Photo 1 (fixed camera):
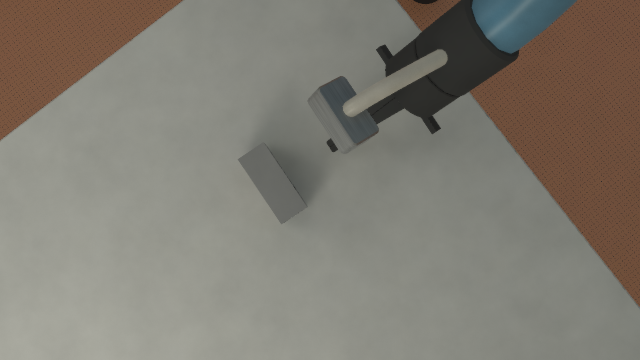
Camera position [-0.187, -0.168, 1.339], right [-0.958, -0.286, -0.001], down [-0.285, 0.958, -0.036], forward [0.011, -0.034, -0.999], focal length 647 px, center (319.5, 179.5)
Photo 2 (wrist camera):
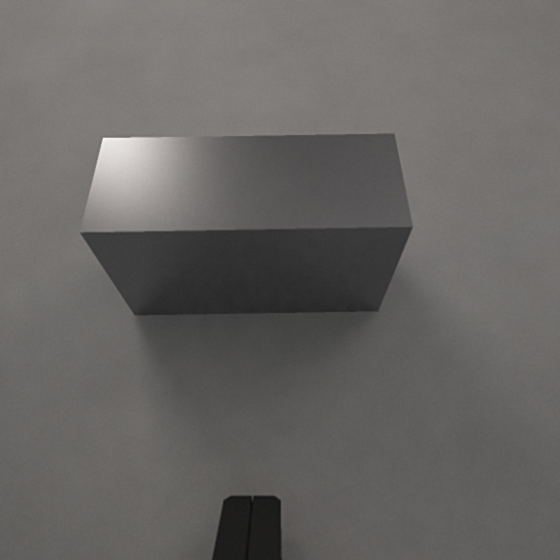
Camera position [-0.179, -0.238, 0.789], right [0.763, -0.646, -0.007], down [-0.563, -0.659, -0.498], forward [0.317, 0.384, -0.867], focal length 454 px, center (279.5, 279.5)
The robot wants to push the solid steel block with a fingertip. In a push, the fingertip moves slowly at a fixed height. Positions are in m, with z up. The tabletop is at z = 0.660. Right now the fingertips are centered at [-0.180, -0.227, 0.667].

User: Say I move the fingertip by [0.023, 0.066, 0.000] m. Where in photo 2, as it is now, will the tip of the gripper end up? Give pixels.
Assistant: [178, 273]

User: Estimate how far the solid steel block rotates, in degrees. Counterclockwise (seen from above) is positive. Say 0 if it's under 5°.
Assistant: -16
